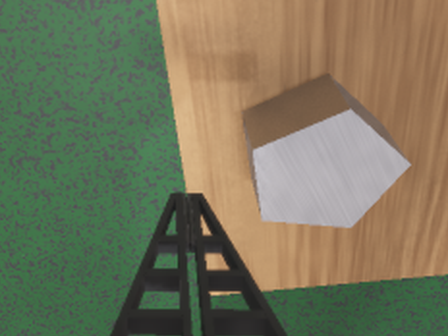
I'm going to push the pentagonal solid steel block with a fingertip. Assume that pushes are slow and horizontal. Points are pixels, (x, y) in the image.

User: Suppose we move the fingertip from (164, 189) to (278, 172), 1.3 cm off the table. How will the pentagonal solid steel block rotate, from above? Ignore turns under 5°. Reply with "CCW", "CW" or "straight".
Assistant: CCW
